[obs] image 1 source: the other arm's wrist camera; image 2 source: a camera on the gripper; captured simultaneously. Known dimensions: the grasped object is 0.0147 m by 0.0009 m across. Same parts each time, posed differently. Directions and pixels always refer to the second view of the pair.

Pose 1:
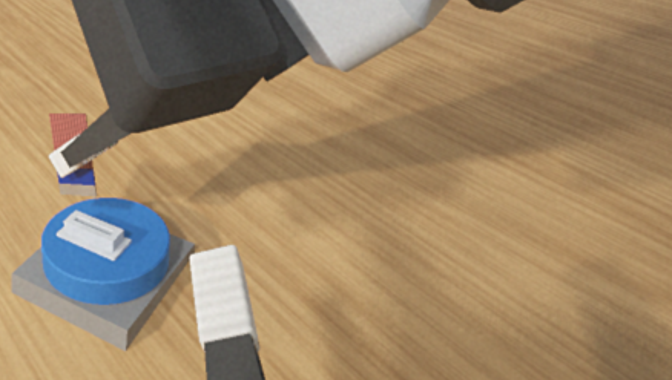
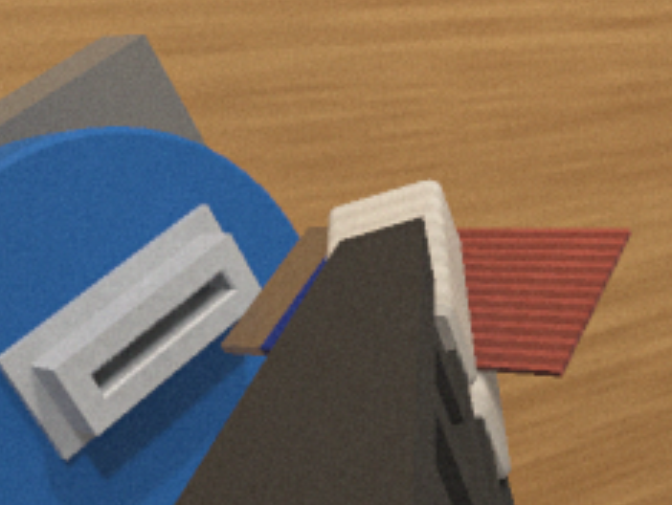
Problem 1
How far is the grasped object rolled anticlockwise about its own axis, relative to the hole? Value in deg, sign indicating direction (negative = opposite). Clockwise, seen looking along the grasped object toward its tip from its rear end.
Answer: 6
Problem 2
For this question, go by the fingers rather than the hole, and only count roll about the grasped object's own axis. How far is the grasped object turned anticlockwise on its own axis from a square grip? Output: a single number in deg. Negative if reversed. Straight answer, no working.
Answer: 5
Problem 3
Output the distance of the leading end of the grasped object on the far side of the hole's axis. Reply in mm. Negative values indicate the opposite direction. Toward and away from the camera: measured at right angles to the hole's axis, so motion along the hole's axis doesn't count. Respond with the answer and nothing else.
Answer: 1.8
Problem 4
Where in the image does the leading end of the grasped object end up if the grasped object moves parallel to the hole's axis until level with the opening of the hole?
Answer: [188, 281]

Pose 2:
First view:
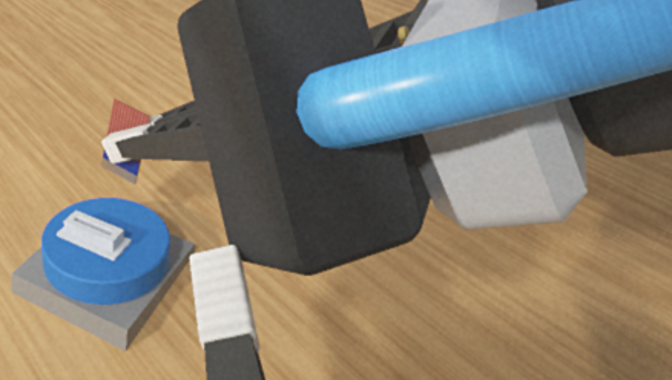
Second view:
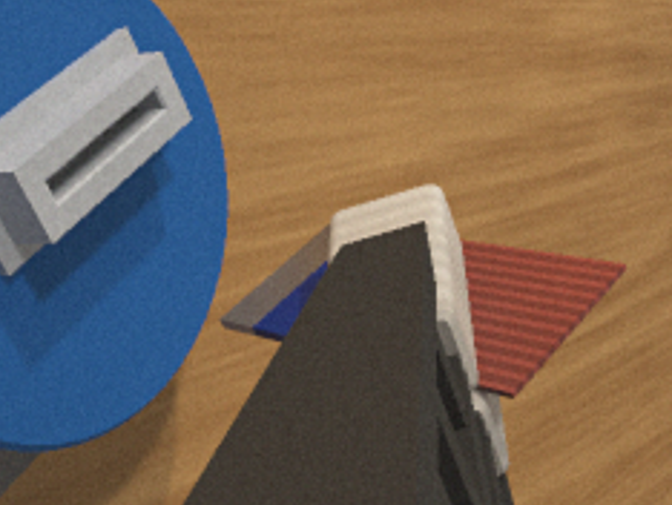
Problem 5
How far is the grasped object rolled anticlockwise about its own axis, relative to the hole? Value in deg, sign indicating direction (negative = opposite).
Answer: 0
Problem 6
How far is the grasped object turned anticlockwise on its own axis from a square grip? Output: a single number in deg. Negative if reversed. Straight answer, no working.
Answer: 0
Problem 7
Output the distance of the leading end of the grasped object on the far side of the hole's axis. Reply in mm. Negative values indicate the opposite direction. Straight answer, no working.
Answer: 3.4
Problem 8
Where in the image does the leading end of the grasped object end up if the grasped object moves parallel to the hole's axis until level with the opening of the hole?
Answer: [141, 269]

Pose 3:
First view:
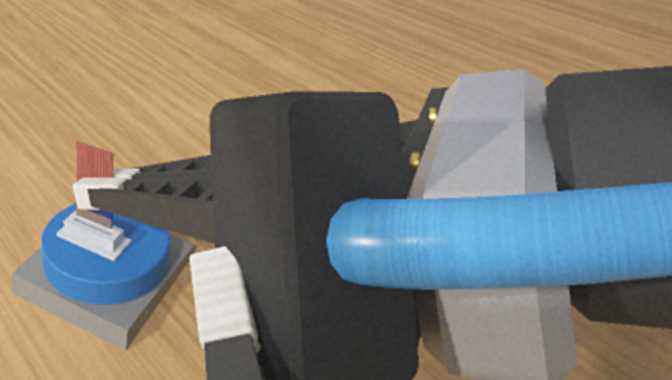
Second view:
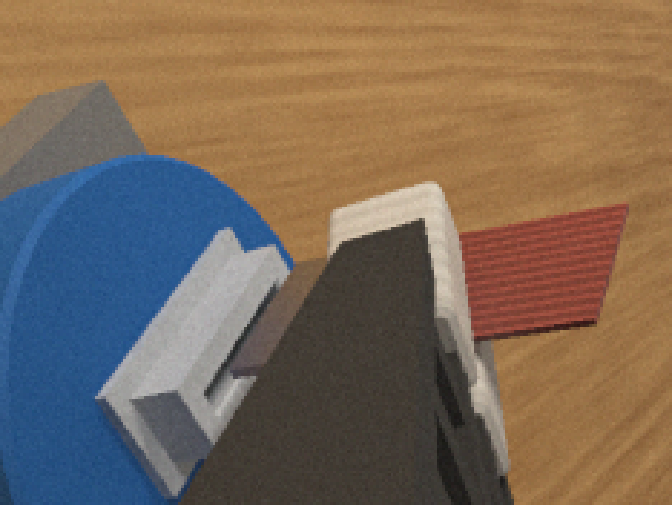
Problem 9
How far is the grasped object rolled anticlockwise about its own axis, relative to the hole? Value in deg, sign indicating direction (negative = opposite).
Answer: 0
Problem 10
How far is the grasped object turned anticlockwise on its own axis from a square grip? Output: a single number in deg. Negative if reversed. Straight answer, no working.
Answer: -1
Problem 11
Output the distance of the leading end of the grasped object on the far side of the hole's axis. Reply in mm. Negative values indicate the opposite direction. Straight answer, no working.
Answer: -5.0
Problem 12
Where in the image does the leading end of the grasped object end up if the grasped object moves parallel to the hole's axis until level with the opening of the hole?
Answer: [210, 330]

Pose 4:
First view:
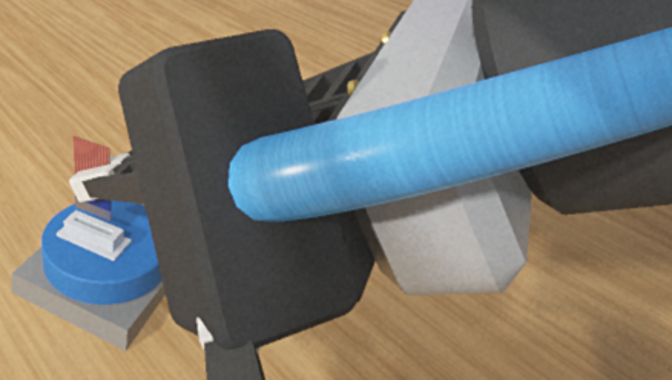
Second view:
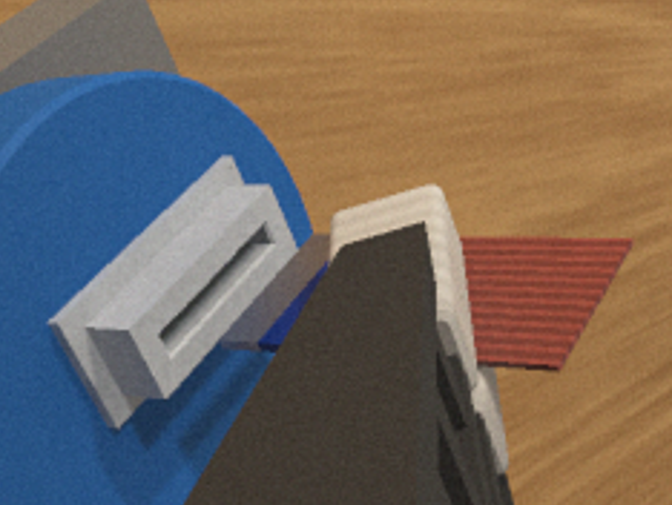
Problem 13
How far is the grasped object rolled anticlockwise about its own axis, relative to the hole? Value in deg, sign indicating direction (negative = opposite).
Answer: 0
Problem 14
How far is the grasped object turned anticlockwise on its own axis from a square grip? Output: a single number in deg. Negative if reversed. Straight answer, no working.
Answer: 0
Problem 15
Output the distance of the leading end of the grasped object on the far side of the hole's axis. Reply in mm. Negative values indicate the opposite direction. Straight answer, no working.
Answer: 0.0
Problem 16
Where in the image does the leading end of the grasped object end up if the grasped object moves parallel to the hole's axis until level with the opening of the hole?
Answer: [220, 287]

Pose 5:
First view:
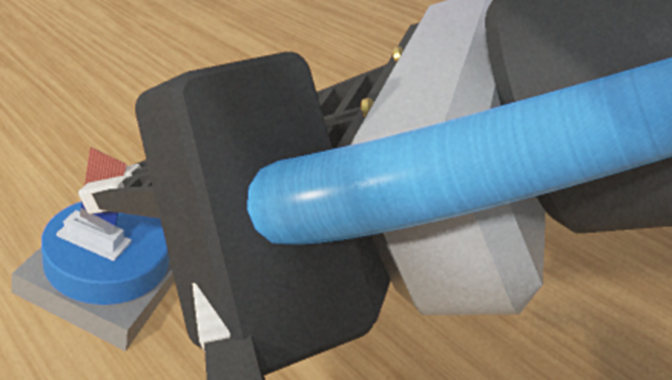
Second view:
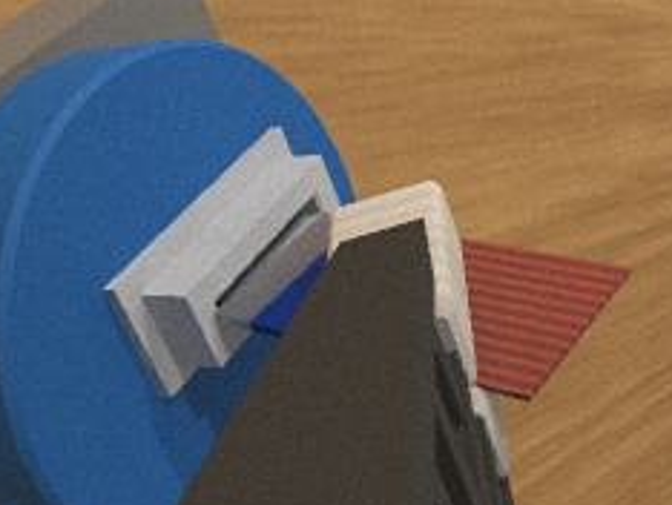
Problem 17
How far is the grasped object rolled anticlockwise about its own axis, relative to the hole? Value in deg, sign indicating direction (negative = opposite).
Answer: 0
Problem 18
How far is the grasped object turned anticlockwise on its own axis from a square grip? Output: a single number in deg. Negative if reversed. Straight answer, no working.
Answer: 0
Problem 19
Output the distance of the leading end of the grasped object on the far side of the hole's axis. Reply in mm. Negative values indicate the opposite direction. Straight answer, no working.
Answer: -1.5
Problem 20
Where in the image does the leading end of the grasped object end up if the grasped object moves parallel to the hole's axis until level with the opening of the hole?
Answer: [261, 264]

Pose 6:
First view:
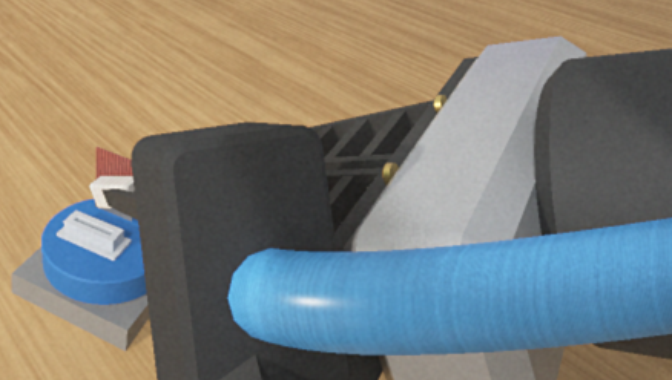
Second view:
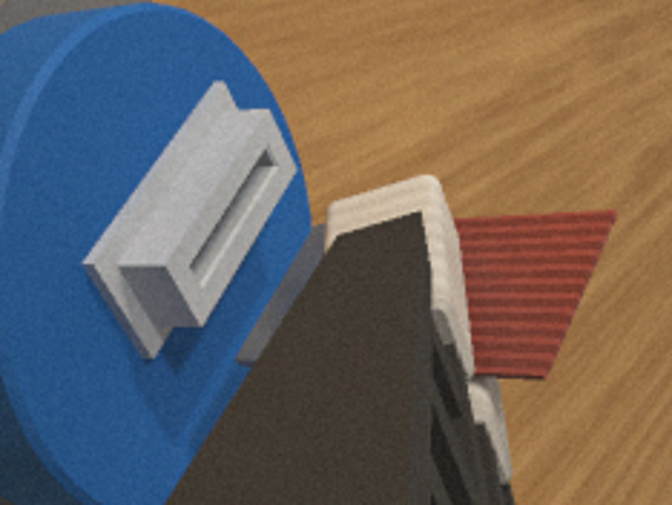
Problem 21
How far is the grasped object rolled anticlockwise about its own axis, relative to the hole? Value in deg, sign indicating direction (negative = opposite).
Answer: 6
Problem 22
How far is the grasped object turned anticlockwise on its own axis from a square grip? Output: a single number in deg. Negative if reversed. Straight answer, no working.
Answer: 14
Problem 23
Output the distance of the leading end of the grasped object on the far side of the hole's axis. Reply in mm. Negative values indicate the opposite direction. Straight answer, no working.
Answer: -2.3
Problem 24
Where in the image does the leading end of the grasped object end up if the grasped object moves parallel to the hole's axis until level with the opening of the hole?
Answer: [222, 292]
